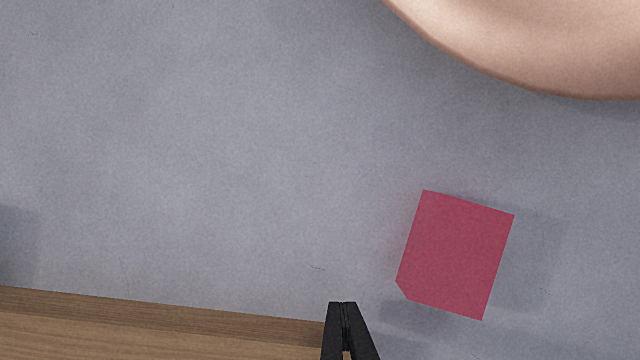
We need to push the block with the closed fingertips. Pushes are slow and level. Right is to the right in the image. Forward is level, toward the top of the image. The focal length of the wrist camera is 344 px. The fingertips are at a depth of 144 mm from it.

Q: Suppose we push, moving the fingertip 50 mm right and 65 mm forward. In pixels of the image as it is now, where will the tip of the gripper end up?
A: (463, 158)

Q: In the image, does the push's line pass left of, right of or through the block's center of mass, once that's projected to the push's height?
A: Left of it

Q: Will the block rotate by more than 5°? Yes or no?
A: Yes

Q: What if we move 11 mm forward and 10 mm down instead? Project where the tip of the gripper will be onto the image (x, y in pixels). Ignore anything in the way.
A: (340, 280)

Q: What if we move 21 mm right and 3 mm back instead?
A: (391, 319)
